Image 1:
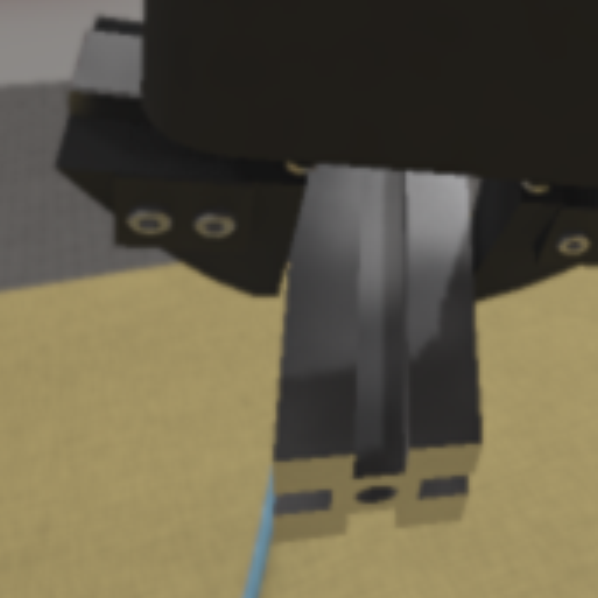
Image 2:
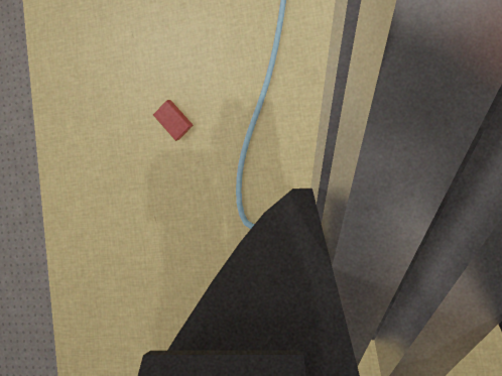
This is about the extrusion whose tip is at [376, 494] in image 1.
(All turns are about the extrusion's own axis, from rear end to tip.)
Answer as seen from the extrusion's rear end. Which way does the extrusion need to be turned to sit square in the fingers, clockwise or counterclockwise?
Counterclockwise

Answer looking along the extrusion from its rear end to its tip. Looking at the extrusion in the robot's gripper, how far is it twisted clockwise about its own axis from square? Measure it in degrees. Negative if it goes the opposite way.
5

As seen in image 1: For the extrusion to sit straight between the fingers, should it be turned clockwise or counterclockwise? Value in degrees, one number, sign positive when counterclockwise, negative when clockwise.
-5

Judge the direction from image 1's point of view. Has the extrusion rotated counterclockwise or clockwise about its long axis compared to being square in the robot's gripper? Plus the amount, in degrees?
5° counterclockwise
